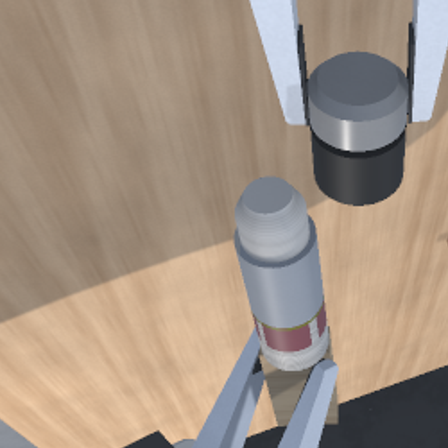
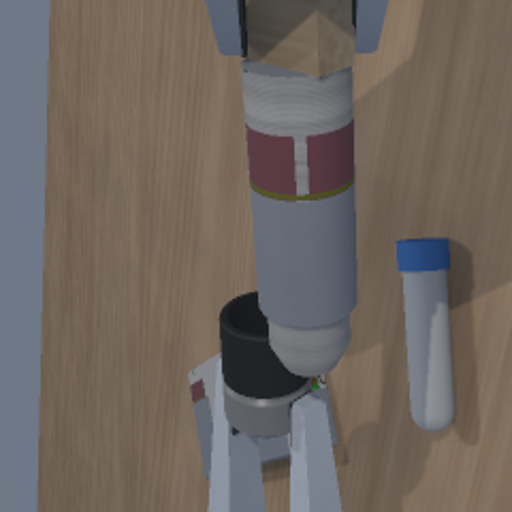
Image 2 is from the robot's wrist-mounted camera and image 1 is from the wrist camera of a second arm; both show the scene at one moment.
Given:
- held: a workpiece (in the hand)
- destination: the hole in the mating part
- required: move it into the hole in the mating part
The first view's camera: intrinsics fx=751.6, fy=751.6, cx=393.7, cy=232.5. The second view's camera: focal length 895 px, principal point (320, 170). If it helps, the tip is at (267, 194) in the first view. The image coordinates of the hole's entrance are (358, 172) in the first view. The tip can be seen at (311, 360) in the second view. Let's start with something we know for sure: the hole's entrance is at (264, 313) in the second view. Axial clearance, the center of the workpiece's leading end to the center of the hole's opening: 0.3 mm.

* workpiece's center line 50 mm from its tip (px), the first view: (293, 332)

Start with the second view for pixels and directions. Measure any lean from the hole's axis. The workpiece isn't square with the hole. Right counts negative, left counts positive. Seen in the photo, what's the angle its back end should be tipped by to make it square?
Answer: -2°

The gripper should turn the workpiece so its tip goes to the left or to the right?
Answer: So the tip goes to the left.

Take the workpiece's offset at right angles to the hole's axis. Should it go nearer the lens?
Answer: No

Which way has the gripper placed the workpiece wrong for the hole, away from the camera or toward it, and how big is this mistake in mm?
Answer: Toward the camera, 16.1 mm.
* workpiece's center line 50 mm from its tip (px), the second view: (297, 86)
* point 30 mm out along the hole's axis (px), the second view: (260, 168)
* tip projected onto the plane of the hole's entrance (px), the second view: (311, 361)
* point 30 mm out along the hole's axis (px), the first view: (359, 261)
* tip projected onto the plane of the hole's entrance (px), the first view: (267, 193)

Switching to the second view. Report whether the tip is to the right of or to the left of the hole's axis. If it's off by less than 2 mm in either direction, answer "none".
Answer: right

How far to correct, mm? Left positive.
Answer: 8.2 mm
